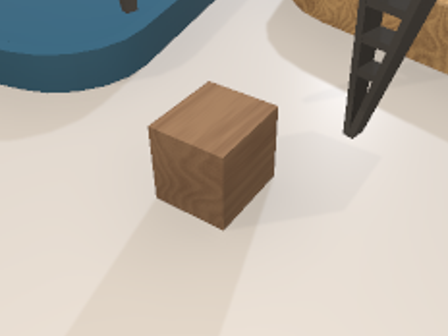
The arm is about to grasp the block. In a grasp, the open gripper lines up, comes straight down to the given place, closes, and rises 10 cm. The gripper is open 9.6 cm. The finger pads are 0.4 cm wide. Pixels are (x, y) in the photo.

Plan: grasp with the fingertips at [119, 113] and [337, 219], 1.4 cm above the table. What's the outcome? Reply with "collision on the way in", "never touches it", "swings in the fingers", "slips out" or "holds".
holds
